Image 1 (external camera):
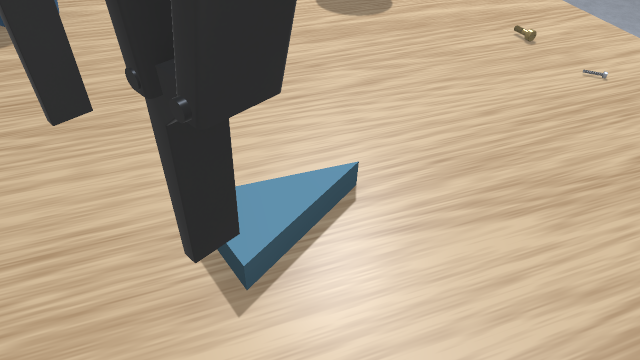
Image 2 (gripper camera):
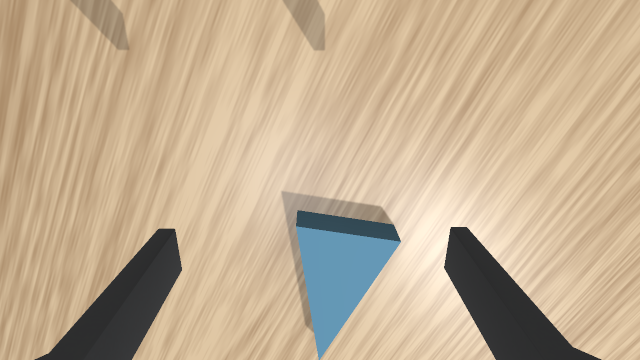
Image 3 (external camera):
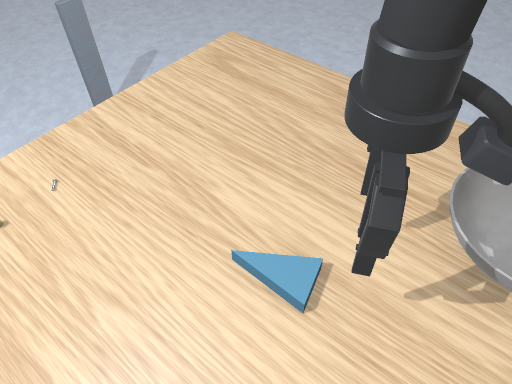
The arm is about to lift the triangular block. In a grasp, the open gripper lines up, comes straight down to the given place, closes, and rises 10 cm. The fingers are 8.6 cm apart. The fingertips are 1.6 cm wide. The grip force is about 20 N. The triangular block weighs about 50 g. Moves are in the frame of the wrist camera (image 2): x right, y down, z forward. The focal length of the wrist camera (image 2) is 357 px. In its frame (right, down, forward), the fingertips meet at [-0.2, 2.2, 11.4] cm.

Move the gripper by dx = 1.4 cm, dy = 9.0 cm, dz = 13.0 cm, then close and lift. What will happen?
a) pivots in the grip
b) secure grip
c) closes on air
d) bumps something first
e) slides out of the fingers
b
